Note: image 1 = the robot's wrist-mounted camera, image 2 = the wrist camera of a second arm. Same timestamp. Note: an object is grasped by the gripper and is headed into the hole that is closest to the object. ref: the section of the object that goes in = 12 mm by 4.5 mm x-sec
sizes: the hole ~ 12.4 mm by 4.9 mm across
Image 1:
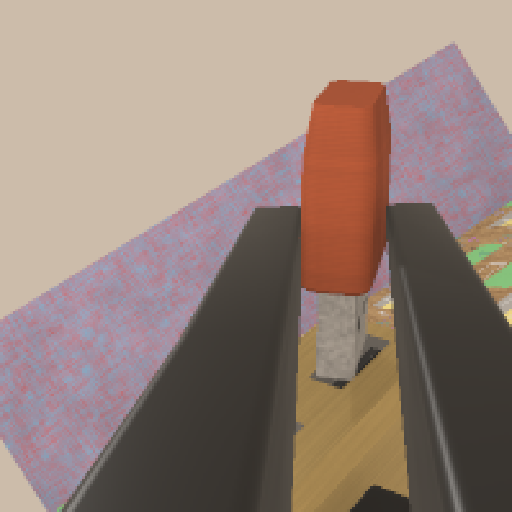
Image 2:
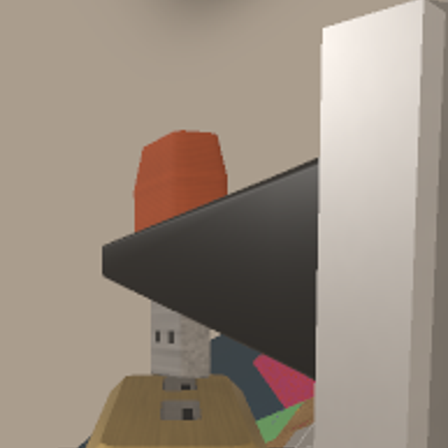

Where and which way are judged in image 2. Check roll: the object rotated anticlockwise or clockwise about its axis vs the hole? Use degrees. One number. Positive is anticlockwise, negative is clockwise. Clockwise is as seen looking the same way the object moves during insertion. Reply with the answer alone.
22
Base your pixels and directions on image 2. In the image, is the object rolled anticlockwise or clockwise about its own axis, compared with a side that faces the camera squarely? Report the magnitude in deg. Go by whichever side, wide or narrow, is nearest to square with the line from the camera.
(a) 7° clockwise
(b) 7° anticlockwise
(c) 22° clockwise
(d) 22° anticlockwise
d
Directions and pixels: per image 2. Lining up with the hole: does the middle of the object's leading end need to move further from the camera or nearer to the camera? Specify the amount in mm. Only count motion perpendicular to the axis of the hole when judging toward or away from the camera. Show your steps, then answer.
Image 2: leading end at (179, 376), hole at (179, 383)
Image 1: leading end at (342, 356), hole at (351, 359)
Let g be the gap along the axis, d the offset away from image 2's camera, and s the offset to the right in image 2
s ≈ -0.1 mm
In image 2 it looks 1.1 mm out along the axis: 0.99 g + 0.16 d = 1.1
In image 1 it looks -1.1 mm across the axis (right is positive): 0.52 d + 0.85 s = -1.1
Solving: g = 1.4 mm, d = -2.0 mm
So: further, 2.0 mm
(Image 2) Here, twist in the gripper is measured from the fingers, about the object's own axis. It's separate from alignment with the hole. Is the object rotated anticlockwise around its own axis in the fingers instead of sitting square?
no
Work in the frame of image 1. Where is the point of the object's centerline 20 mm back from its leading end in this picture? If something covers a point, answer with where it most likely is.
(347, 203)
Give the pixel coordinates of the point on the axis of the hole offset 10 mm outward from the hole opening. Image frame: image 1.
(349, 288)
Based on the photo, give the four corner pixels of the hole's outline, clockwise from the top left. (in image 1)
(307, 377), (359, 331), (391, 341), (342, 389)
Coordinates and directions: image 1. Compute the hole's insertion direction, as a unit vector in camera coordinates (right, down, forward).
[0.01, 0.94, 0.34]
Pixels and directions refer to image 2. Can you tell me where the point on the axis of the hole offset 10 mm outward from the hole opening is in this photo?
(179, 315)
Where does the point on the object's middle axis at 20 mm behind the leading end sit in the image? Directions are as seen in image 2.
(178, 236)
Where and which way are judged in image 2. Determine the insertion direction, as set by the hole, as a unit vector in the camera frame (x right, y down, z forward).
[0.00, 0.99, 0.16]
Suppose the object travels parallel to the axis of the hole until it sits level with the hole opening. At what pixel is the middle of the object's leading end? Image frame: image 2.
(179, 385)
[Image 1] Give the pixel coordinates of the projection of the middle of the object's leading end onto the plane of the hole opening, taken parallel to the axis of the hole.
(342, 366)
